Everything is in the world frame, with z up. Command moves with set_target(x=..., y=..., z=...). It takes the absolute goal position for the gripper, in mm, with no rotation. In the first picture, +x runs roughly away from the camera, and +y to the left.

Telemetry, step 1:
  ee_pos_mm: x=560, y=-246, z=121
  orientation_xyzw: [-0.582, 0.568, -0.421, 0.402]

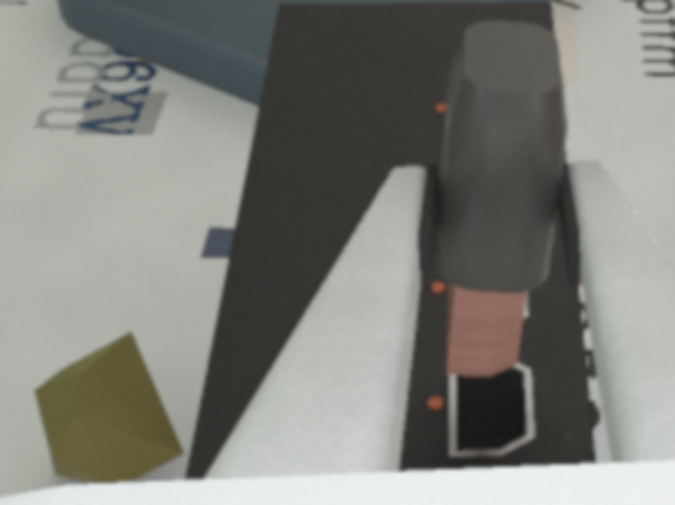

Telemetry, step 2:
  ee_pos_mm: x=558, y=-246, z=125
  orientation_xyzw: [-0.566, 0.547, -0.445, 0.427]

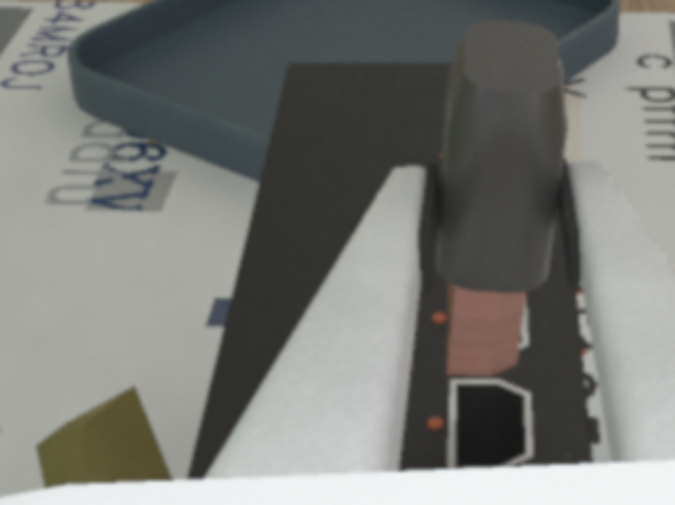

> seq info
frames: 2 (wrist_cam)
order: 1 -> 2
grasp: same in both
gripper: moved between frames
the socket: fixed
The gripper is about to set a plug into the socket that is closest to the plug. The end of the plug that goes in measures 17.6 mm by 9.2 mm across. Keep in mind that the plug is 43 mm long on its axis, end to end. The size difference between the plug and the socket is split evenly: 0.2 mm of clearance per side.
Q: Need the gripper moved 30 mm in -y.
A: set_target(x=558, y=-276, z=125)
